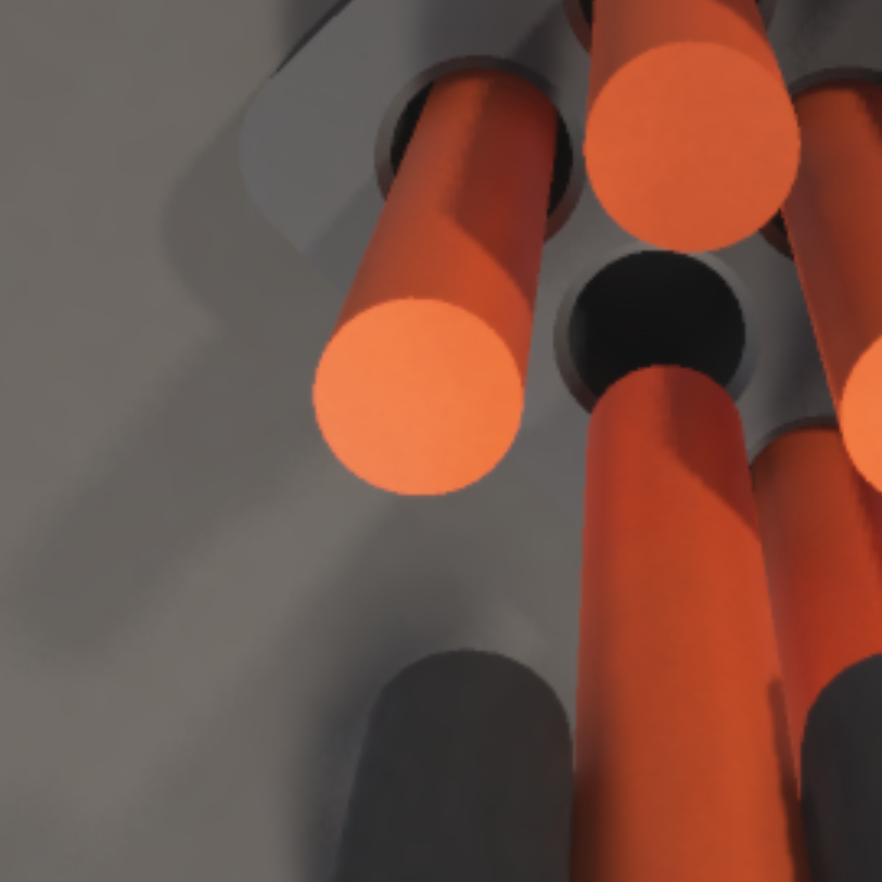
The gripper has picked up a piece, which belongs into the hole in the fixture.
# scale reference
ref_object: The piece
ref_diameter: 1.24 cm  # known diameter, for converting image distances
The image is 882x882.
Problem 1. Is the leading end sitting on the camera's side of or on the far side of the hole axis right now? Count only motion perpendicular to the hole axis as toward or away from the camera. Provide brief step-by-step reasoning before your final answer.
Leading end at [665, 439], hole at [657, 339]
Gap along the axis ≈ 22.0 mm
Pushed straight in, it lands at [660, 353]
Its miss has a component of 14.2 px away from the camera
Scale that way ≈ 10.76 px/mm
Offset = 14.2 / 10.76 = 1.3 mm
Answer: far side
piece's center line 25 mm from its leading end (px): [672, 566]
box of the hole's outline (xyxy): [568, 254, 745, 423]
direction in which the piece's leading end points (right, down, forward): [0.00, -0.30, 0.95]
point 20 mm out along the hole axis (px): [660, 415]
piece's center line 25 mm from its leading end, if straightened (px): [672, 566]
